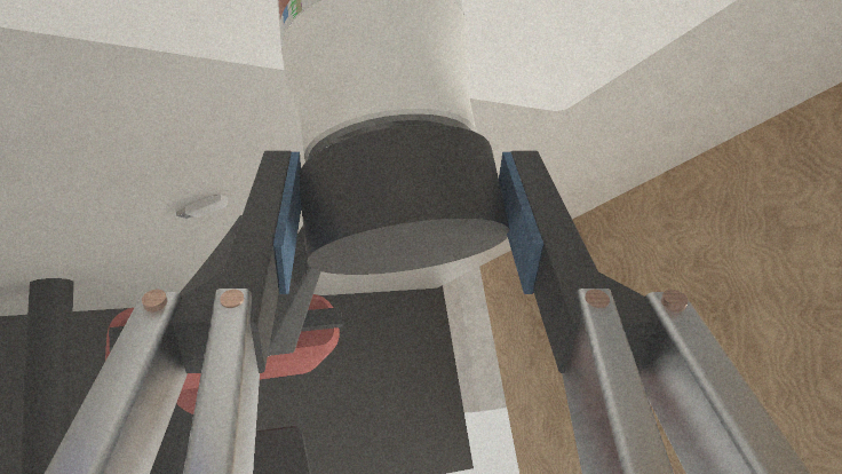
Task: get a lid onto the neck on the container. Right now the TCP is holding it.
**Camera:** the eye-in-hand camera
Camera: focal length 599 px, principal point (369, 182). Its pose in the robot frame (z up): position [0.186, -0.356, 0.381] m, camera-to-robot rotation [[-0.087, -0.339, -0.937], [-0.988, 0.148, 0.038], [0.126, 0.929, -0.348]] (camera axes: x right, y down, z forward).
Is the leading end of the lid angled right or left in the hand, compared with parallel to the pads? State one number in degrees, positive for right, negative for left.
-8

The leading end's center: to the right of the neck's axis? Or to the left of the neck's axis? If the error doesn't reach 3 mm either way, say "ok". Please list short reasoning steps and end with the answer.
Leading end at (395, 167), neck at (390, 152)
Gap along the axis ≈ 4.6 mm
Pushed straight on, it lands at (392, 152)
Its miss has a component of 1.8 px right
Scale that way ≈ 3.49 px/mm
Offset = 1.8 / 3.49 = 0.5 mm
So: ok

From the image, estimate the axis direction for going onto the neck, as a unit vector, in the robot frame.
[0.00, 0.00, -1.00]

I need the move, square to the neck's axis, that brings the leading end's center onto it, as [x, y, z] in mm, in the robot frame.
[0.1, 0.5, 0.0]

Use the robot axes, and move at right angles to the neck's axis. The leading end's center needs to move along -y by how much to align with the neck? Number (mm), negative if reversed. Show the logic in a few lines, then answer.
Move right ≈ -0.5 mm, along [0.01, -1.00, 0.00]
Move to the far side ≈ -0.1 mm, along [-1.00, -0.01, 0.00]
y: -0.5 × -1.0 + -0.1 × -0.01 = 0.5 mm
So: -0.5

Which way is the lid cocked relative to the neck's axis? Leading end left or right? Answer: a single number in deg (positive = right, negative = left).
0
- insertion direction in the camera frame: [-0.13, -0.93, 0.35]
